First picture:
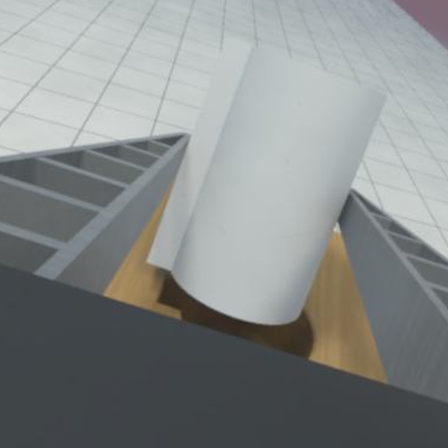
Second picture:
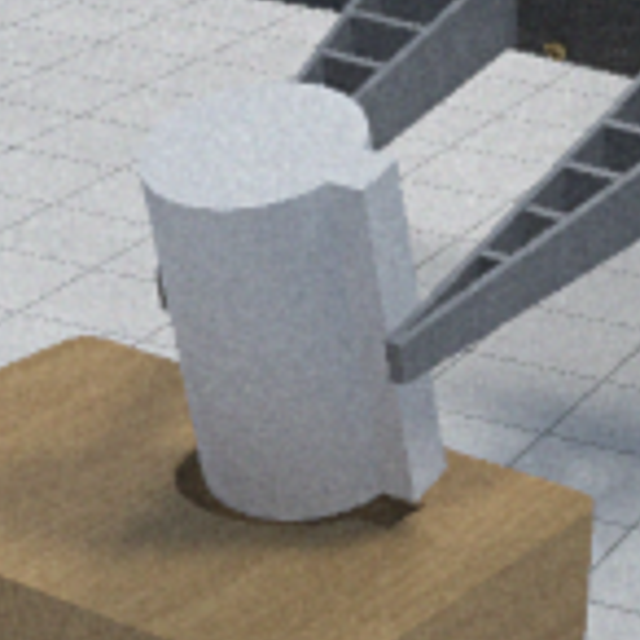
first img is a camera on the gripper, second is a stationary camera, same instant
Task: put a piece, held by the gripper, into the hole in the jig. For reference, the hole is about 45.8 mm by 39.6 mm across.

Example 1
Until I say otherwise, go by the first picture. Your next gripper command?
Swing the piece's back end 17° nearer to the camera, pivoting on its bottom. Move the piece 6.8 mm to the right and 1.1 mm nearer to the camera. Then guide it straight in.

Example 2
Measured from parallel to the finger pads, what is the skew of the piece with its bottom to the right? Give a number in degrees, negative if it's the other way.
-2
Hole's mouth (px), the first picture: (249, 317)
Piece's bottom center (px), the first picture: (236, 285)
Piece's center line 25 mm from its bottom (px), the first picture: (267, 203)
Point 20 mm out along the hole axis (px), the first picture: (272, 264)
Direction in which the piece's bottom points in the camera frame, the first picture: [-0.35, 0.93, 0.14]
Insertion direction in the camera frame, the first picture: [-0.32, 0.85, 0.42]
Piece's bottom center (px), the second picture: (310, 448)
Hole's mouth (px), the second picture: (285, 475)
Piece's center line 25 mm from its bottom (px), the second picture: (288, 333)
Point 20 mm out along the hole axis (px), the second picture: (289, 371)
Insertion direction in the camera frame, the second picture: [-0.05, 0.96, 0.28]
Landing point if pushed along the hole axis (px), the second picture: (308, 489)
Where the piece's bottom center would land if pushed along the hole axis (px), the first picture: (228, 305)
